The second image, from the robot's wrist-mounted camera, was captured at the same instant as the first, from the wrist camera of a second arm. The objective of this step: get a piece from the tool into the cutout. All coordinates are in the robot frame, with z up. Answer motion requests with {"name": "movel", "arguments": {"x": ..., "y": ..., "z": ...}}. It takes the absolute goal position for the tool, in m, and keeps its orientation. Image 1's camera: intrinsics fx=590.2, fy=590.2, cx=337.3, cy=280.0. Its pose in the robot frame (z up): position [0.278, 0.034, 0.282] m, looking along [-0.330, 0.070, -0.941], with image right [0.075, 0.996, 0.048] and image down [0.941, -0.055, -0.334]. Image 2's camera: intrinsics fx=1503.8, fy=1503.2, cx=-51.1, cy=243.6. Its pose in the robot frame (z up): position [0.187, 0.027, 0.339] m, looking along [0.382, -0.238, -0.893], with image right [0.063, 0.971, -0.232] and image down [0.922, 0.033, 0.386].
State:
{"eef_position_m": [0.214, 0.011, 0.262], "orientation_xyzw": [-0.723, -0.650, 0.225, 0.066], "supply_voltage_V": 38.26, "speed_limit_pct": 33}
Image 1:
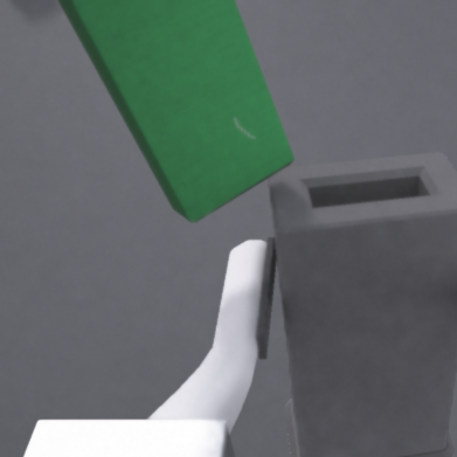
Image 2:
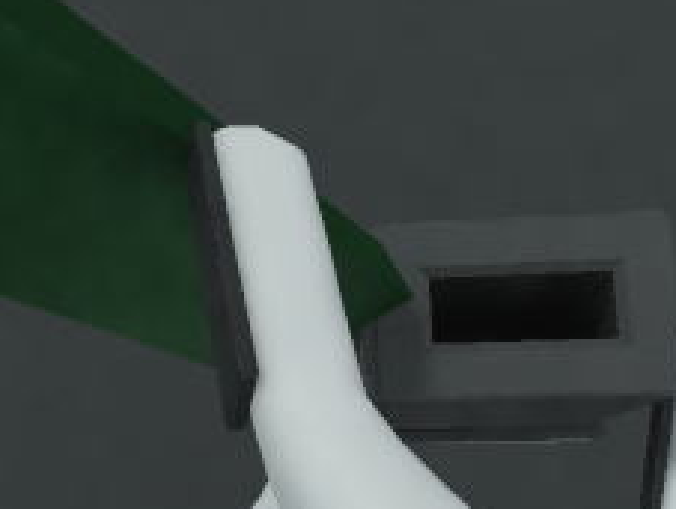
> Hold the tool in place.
{"name": "movel", "arguments": {"x": 0.214, "y": 0.011, "z": 0.262}}
